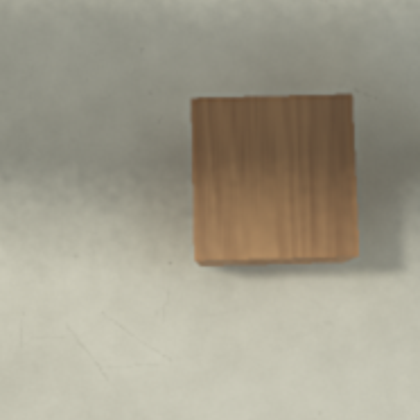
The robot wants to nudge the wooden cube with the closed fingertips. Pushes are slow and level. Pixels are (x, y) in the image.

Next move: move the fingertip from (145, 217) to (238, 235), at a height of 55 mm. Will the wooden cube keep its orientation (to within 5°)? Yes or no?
No
